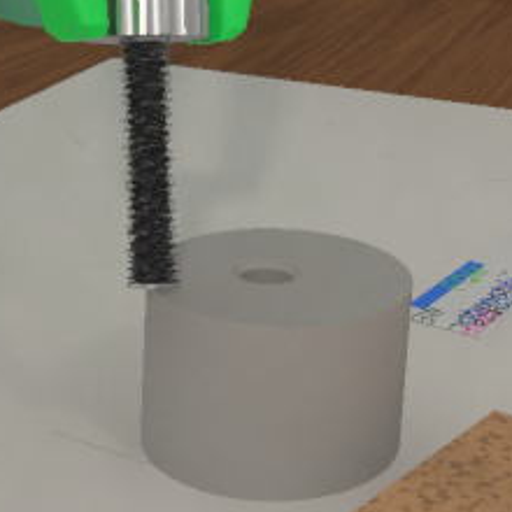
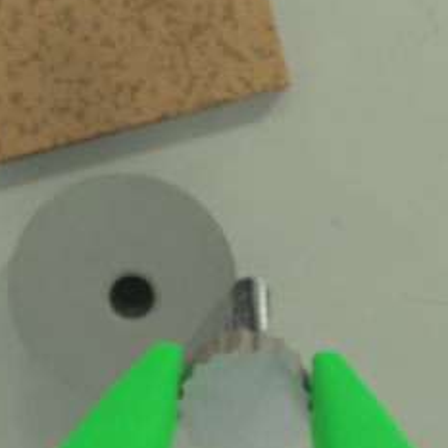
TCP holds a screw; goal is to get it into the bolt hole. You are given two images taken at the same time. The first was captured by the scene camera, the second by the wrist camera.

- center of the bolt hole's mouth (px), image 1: (267, 271)
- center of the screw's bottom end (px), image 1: (152, 285)
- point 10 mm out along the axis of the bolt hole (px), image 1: (270, 212)
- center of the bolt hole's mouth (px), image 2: (131, 297)
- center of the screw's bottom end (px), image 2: (249, 296)
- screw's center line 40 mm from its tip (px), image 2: (245, 396)
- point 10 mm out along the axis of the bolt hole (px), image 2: (130, 303)
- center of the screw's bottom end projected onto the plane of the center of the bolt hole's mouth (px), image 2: (248, 295)
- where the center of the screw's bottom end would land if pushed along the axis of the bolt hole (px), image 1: (152, 300)
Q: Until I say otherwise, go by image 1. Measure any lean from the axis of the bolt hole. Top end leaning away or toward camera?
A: away
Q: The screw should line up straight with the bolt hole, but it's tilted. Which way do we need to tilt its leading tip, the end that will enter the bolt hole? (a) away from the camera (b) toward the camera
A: a
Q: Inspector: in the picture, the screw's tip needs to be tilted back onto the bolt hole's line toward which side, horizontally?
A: Left
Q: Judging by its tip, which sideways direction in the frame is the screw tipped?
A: Right
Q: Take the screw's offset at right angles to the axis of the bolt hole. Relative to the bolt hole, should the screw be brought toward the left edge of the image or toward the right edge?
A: It should be brought toward the right edge.
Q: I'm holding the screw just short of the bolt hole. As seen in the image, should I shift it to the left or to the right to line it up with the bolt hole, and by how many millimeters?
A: To the right, 17.3 mm
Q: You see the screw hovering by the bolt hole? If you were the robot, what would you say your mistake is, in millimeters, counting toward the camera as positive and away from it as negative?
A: +13.1 mm
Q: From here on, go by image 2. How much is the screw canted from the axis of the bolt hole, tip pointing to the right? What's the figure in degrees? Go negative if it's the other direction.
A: 6
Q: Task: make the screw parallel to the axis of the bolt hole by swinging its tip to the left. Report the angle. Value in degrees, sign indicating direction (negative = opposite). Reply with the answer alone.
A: 6
